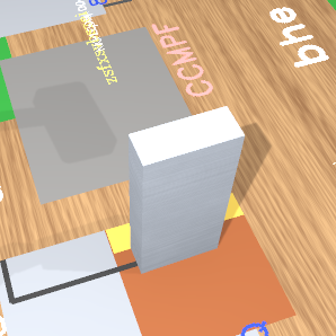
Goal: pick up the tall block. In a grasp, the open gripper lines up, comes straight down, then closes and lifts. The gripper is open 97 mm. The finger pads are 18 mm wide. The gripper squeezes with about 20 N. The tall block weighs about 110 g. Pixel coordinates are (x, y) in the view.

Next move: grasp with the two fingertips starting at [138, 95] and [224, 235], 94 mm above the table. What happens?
It's held firmly, and lifts cleanly.
